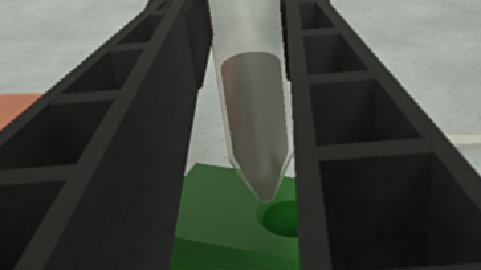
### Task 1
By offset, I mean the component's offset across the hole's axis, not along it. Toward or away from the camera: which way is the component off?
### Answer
Toward the camera
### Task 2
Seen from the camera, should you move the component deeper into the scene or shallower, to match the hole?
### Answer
Deeper
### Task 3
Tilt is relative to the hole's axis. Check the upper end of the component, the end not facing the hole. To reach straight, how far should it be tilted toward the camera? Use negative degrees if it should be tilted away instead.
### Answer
-8°
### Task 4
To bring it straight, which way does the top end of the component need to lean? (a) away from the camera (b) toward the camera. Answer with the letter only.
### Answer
a
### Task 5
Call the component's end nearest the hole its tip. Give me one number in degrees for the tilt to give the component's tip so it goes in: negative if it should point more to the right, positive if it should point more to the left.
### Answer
+5°
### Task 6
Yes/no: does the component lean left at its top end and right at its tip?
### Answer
yes
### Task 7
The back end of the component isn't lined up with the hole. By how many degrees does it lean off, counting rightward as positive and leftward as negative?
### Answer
-5°
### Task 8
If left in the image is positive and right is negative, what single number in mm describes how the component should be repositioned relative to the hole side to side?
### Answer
-7 mm
